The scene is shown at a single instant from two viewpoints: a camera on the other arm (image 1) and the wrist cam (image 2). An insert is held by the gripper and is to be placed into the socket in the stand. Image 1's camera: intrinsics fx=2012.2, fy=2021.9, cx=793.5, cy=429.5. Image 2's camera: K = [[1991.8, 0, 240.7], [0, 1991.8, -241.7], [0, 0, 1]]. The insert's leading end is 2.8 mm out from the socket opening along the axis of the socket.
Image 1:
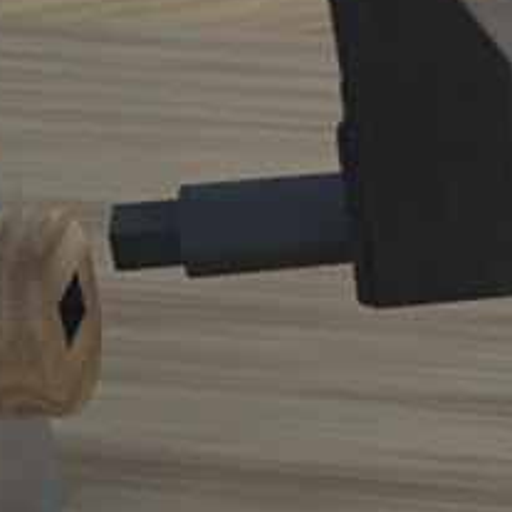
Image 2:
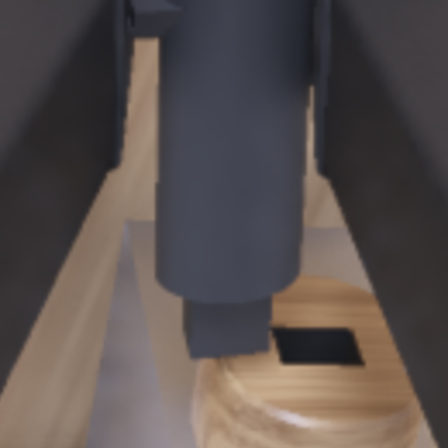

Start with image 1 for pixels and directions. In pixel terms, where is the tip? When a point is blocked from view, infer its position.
[113, 238]
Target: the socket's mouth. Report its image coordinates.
[72, 308]
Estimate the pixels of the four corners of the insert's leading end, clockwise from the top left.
[112, 204], [120, 240], [115, 272], [107, 235]
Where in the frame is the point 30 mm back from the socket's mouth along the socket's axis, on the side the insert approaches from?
[357, 299]
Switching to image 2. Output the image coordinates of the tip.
[225, 340]
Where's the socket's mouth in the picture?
[317, 346]
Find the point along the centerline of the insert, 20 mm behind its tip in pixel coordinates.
[232, 148]
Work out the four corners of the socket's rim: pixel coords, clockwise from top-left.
[269, 326], [352, 328], [365, 366], [281, 364]
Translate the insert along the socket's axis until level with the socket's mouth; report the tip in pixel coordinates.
[220, 366]
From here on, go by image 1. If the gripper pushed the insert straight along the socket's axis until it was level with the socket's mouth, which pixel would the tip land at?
[87, 238]
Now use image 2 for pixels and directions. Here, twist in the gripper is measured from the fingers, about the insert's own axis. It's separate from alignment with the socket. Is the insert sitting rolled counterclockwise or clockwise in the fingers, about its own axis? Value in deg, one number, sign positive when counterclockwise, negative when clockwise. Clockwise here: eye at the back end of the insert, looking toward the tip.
10.9
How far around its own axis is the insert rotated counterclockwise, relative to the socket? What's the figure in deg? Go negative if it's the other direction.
0.4
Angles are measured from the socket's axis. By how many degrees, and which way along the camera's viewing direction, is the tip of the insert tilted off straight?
2.1° away from the camera
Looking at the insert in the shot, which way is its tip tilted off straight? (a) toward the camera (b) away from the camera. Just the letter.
b
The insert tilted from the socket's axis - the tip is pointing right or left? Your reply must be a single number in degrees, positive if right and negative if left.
7.7
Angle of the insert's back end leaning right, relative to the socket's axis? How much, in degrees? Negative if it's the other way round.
-7.7
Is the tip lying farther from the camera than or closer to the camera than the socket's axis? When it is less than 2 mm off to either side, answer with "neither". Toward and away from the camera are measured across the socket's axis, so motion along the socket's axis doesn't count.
Closer
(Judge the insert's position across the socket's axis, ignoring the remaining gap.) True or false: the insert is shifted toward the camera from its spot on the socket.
True
